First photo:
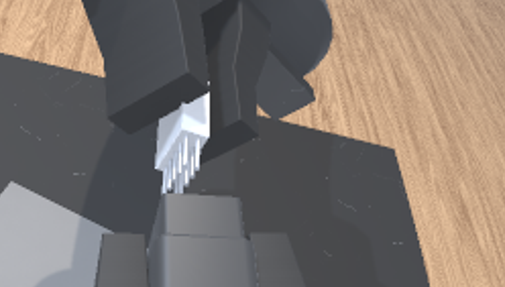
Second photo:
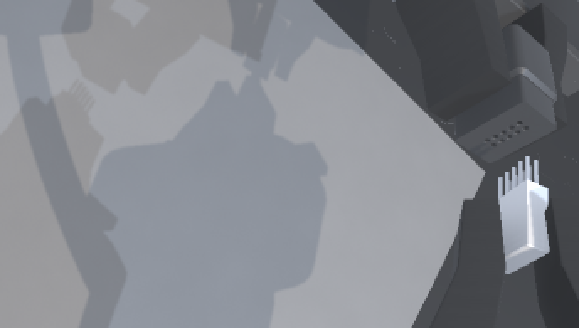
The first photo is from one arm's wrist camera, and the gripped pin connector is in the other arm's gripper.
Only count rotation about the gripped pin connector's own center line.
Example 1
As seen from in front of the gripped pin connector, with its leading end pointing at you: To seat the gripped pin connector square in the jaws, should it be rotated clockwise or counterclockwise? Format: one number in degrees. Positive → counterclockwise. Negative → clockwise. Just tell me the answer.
-29
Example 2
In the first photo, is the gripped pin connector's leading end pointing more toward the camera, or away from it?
Toward
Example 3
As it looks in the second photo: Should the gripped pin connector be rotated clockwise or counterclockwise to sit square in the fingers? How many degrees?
29 degrees counterclockwise
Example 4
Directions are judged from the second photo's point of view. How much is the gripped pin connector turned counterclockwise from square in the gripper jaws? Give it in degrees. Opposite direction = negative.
-29
